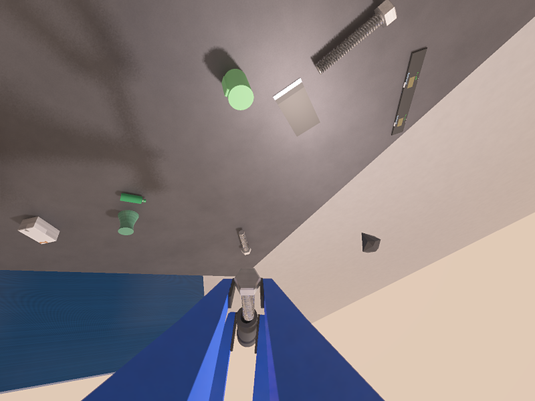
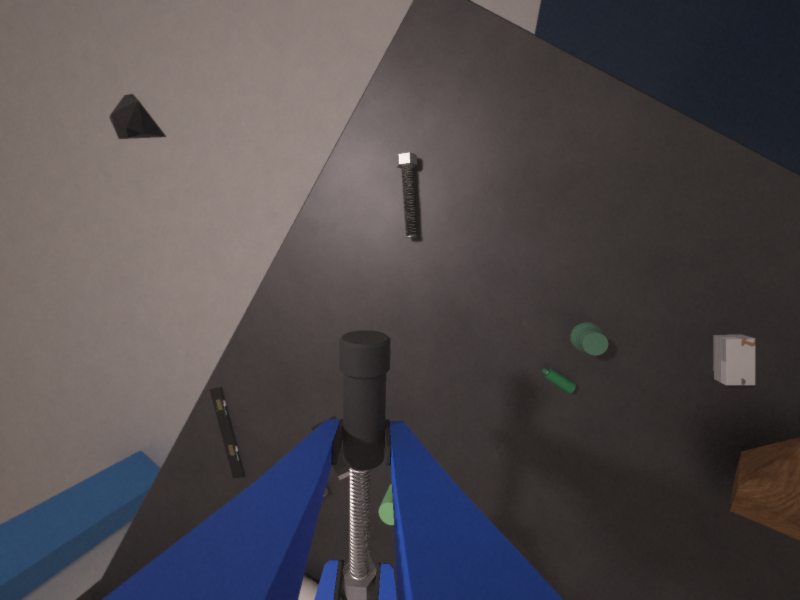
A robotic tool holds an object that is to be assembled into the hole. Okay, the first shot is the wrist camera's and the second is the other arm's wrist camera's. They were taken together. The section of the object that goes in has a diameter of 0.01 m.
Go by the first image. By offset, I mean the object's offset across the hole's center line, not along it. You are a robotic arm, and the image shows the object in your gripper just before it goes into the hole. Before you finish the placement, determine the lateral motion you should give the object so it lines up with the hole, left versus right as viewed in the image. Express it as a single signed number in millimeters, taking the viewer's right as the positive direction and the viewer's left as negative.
-1.6 mm
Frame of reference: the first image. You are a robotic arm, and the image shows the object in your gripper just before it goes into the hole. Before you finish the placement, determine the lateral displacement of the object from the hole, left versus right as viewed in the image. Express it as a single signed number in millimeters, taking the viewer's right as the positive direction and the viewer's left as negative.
+1.6 mm
